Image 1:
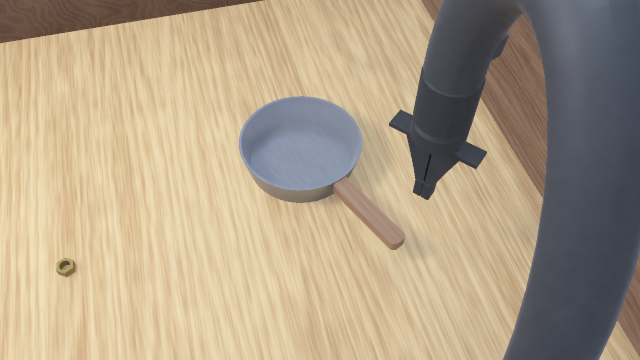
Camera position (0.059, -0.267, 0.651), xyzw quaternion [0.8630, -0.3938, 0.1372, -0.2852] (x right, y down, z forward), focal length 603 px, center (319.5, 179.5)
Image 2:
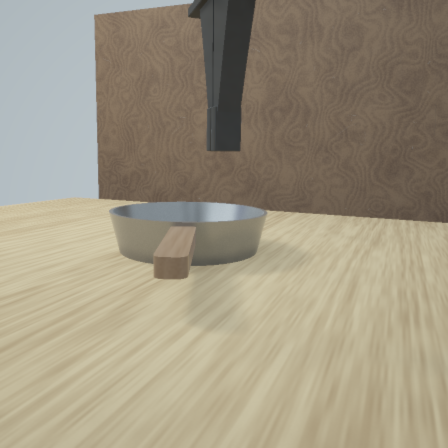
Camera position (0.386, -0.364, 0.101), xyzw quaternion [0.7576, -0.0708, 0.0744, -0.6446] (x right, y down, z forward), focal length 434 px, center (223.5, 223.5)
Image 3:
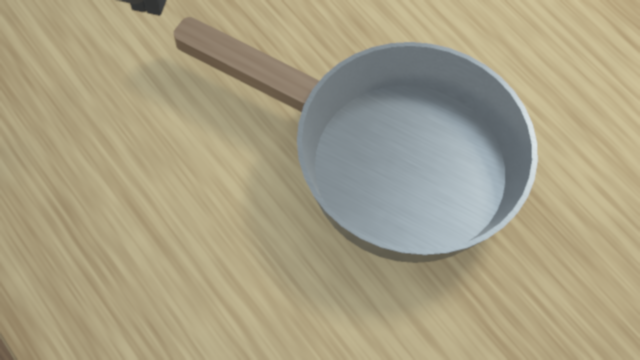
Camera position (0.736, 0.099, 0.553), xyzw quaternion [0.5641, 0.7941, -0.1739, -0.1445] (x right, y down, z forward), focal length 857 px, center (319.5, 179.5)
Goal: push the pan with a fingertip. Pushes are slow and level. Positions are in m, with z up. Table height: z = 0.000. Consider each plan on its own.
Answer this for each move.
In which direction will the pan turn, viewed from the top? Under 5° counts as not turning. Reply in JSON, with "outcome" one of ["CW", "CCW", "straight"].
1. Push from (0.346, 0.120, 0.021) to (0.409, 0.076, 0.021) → {"outcome": "CCW"}
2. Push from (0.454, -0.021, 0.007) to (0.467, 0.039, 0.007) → {"outcome": "CCW"}
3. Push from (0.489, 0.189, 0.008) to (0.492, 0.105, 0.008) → {"outcome": "CW"}
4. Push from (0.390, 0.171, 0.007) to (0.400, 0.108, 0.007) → {"outcome": "CCW"}
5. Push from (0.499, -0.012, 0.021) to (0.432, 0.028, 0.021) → {"outcome": "CW"}
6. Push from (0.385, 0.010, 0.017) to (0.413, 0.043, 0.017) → {"outcome": "straight"}
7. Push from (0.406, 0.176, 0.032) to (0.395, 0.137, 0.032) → {"outcome": "CCW"}
